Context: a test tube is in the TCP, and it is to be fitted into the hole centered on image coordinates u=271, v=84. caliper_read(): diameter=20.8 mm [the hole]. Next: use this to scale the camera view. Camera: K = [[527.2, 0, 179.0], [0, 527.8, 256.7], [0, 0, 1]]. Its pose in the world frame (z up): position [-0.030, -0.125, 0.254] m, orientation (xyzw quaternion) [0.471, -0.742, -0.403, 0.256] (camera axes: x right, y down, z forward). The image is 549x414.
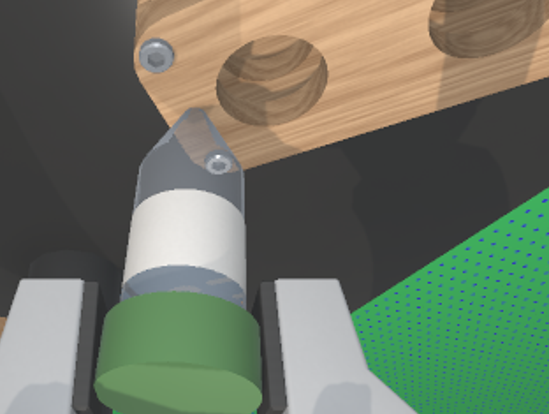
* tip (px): [195, 117]
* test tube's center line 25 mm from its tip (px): [189, 212]
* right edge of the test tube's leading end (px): [206, 116]
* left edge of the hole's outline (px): [216, 91]
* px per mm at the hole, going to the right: 5.4
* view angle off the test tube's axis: 40°
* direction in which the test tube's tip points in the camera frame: [0.06, -0.81, 0.58]
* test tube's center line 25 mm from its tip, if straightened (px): [197, 217]
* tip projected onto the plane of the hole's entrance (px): [195, 115]
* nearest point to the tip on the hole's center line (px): [271, 85]

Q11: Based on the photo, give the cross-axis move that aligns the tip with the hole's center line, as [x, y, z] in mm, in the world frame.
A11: [0.9, -16.0, 0.0]

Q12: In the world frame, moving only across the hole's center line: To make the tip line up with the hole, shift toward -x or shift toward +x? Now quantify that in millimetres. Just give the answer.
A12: 0.9 mm +x

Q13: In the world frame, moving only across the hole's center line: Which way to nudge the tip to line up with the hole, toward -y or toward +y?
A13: -y

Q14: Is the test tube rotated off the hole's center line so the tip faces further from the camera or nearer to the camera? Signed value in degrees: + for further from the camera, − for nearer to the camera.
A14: 3

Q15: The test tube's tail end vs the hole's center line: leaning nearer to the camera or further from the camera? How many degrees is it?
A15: 3° nearer

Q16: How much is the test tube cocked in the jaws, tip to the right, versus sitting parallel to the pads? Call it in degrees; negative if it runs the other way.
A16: 3

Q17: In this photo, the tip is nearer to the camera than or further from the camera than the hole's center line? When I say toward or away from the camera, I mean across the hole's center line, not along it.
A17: further

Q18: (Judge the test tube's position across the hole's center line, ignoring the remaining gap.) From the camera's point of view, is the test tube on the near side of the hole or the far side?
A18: The far side.

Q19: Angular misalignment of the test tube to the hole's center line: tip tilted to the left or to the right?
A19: right

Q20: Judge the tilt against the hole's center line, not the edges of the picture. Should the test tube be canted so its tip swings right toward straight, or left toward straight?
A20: Left

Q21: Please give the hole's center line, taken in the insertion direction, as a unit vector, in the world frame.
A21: [0.00, 0.00, -1.00]
